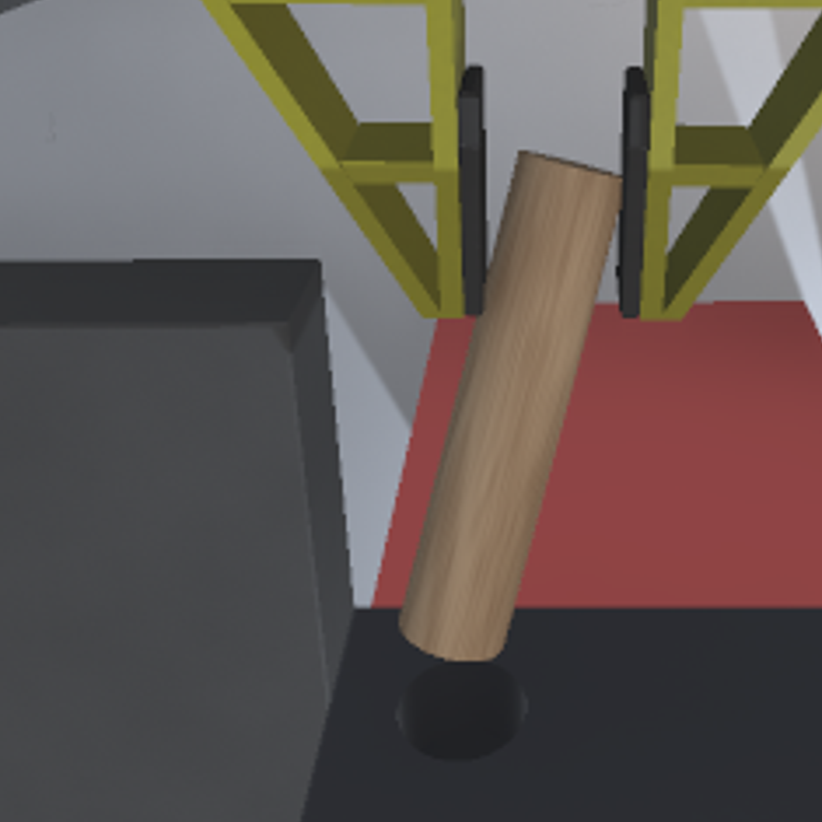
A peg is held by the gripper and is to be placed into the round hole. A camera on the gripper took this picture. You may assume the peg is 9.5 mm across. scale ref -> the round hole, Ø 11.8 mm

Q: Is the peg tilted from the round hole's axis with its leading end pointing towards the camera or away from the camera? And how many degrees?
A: towards, 14 deg
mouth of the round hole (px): (462, 707)
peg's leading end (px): (451, 631)
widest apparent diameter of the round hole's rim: 129 px
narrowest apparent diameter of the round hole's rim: 101 px
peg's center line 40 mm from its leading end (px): (566, 192)
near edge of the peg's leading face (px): (456, 660)
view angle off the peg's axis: 62 deg
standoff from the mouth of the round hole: 9.2 mm
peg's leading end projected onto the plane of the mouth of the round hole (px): (455, 710)
